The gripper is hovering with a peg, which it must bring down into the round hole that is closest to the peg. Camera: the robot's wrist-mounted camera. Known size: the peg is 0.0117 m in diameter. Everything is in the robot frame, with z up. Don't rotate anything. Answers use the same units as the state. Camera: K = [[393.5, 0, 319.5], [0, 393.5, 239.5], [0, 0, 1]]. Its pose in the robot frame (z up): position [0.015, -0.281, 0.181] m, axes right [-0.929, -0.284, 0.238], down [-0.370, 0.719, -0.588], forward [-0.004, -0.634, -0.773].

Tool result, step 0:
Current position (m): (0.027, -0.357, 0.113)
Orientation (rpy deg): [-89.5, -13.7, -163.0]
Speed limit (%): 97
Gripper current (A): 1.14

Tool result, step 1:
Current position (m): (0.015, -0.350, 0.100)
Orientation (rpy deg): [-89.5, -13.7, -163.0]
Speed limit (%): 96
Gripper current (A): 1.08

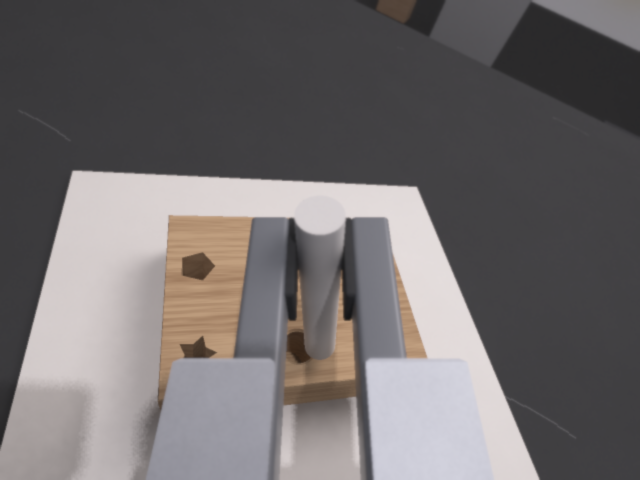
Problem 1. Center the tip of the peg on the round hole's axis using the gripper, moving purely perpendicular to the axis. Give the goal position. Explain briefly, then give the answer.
Now at (0.015, -0.350, 0.100)
Move by (0.007, 0.000, 0.000)
x: 0.015 + 0.007 = 0.022
y: -0.350 + 0.000 = -0.350
z: 0.100 + 0.000 = 0.100
So: (0.022, -0.350, 0.100)
